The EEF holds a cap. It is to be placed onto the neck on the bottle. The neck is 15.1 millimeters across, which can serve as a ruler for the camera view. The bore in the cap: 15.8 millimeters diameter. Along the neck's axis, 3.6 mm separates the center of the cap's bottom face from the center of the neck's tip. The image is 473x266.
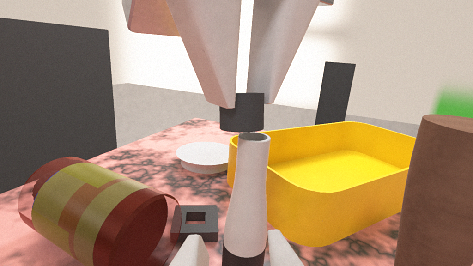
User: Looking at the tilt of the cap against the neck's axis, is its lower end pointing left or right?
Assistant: Right
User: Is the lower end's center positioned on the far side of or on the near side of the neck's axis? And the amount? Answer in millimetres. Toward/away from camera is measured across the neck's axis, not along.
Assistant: 1.6 mm to the near side
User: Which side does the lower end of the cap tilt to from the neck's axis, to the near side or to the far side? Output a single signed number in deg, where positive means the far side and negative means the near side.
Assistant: -8
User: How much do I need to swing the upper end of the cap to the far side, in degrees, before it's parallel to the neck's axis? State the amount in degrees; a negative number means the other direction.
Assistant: -8
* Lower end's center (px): x=241, y=128
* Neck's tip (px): x=254, y=136
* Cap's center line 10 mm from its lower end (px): x=241, y=107
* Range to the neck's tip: 12.3 cm
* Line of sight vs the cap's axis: 81°
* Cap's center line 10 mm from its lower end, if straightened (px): x=243, y=107
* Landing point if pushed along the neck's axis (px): x=241, y=136
